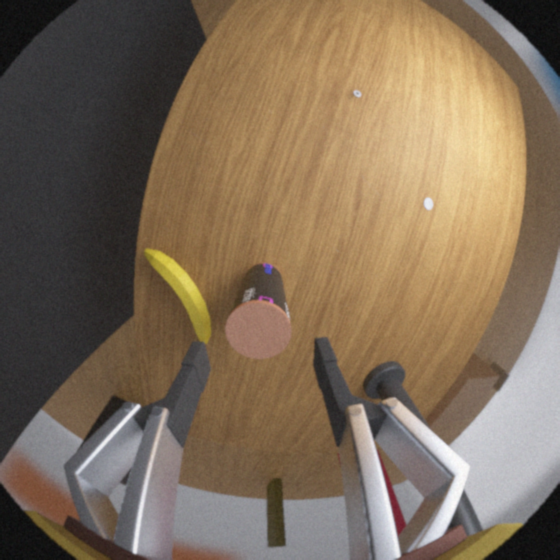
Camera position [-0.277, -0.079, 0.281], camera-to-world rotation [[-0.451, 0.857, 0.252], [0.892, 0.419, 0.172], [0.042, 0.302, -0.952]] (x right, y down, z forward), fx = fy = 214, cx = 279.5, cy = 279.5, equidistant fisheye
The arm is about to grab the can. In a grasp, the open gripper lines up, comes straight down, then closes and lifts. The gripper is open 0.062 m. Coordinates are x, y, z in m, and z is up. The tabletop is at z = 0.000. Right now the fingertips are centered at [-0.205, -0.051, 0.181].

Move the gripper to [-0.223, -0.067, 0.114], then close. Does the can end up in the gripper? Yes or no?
No

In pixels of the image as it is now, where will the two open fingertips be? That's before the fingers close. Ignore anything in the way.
[218, 282] and [293, 279]
